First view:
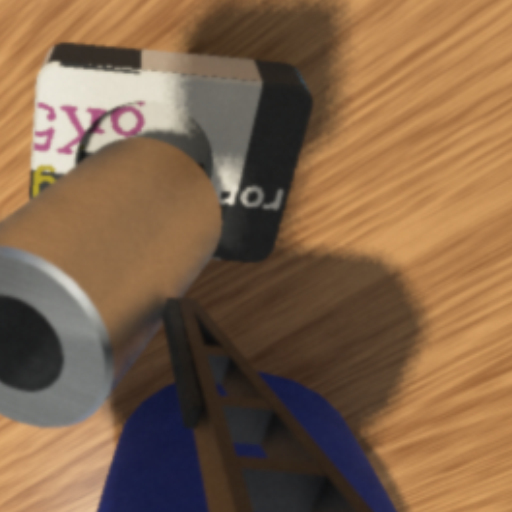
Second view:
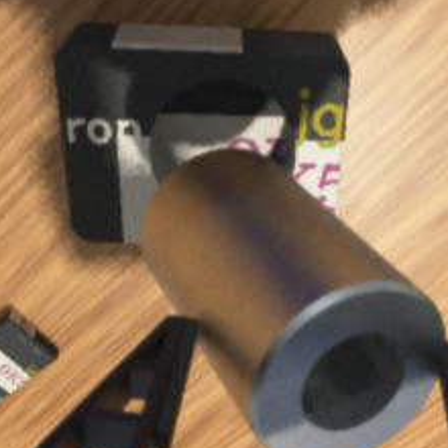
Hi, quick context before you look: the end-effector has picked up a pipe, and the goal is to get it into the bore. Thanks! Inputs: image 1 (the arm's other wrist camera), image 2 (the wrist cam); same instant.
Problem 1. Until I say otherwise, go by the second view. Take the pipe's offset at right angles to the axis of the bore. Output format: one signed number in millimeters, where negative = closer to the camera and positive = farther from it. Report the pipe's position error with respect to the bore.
3.4
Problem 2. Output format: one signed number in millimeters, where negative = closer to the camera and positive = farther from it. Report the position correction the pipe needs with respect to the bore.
-3.4
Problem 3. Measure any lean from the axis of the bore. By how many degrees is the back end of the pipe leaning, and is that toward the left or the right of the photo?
21°, toward the right.
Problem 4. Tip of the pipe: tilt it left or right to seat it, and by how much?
Right by 21°
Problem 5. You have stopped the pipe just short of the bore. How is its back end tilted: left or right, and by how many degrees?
Right, 21°
